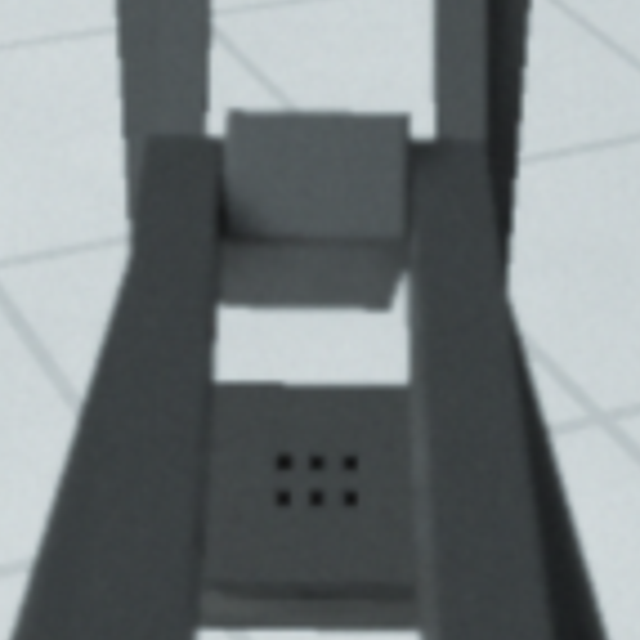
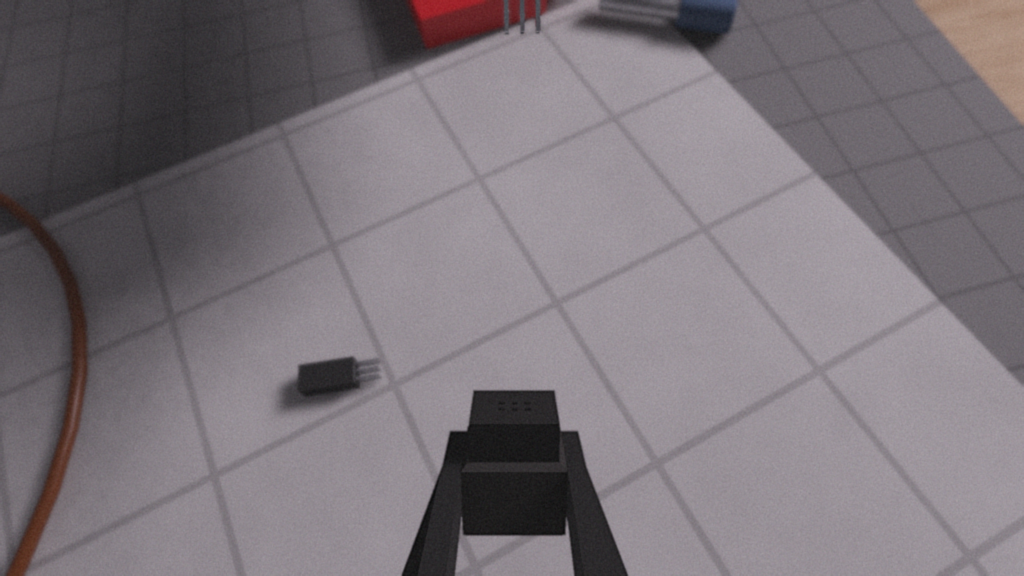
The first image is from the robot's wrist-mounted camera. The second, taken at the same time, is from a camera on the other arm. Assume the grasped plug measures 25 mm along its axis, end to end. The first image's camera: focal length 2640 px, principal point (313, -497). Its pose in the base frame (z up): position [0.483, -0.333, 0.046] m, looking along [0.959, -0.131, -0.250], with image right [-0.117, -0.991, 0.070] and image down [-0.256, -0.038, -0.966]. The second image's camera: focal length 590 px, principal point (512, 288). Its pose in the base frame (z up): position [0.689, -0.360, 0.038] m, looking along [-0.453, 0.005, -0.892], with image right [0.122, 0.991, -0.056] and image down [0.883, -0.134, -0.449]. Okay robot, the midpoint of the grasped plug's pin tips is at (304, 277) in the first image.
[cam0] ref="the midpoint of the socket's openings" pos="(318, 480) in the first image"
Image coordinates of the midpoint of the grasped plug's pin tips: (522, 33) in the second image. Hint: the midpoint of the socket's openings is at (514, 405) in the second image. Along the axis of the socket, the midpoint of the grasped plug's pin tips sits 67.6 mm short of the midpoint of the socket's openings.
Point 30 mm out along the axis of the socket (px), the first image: (321, 415)
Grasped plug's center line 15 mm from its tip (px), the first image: (312, 219)
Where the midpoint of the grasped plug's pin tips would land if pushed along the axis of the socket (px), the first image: (301, 464)
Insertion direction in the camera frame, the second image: [0.00, 0.96, 0.27]
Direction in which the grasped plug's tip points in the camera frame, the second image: [0.02, 0.97, 0.25]

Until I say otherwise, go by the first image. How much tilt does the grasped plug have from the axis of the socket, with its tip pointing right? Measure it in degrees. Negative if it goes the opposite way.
-1

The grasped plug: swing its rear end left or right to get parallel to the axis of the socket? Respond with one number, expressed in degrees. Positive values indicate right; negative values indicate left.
-1

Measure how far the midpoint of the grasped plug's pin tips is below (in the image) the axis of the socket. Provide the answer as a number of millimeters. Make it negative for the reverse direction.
-1.2

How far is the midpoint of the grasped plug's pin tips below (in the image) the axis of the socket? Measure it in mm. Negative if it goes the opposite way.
-1.2

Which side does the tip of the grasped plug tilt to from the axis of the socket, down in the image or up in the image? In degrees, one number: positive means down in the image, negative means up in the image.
-1

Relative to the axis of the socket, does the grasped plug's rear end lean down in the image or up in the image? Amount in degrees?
1° down
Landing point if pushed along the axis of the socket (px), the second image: (520, 408)
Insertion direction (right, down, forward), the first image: [-0.01, 0.47, 0.88]

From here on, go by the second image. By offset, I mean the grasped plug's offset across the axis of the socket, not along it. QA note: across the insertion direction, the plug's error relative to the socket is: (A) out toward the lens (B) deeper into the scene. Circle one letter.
A

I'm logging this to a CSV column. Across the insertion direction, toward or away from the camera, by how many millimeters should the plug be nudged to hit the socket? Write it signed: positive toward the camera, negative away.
-1.1
